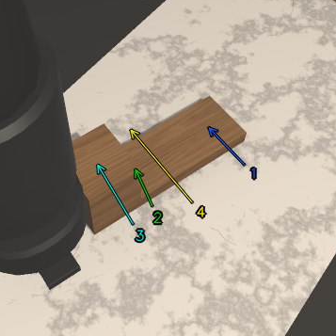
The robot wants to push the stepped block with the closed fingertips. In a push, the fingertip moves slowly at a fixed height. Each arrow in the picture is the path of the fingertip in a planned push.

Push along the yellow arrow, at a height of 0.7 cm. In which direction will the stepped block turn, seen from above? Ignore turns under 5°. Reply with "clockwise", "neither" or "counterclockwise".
counterclockwise
